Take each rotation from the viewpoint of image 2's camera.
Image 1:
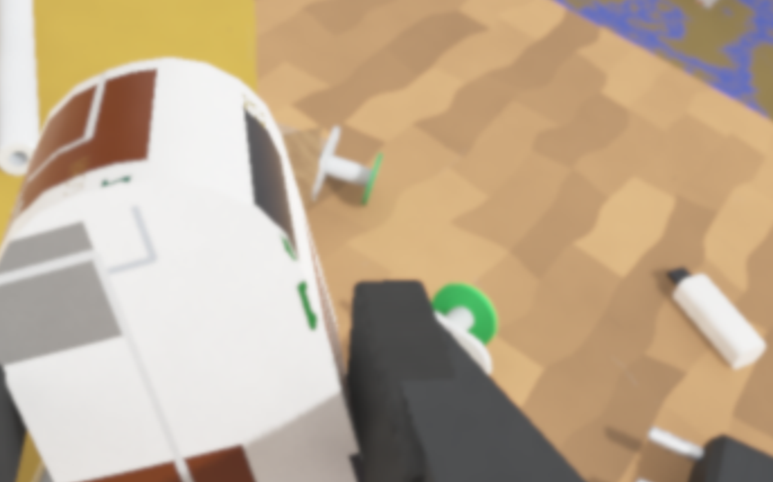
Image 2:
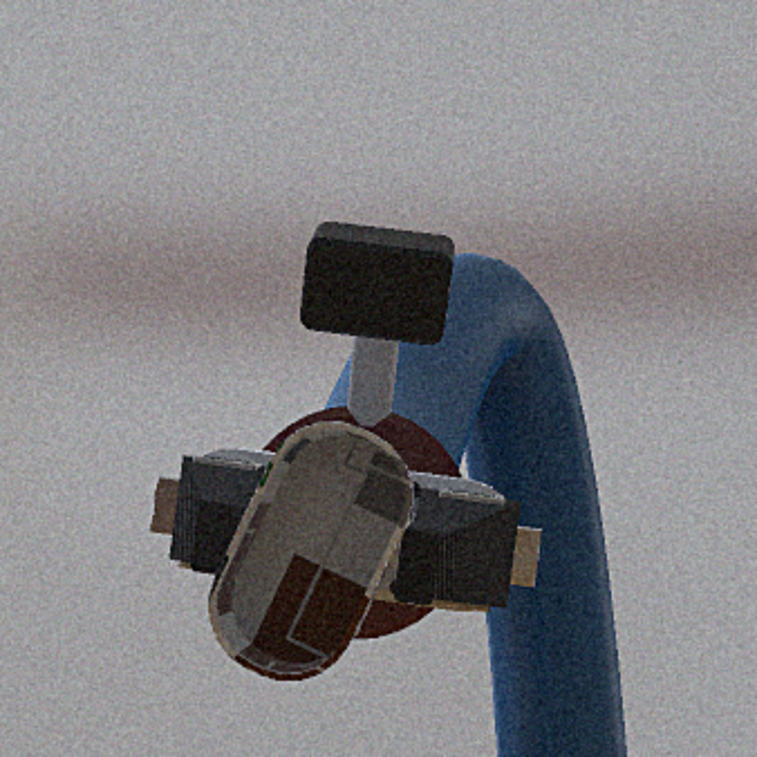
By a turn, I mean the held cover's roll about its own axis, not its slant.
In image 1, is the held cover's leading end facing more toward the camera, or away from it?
away
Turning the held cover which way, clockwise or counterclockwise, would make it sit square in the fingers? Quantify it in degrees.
counterclockwise, 17 degrees
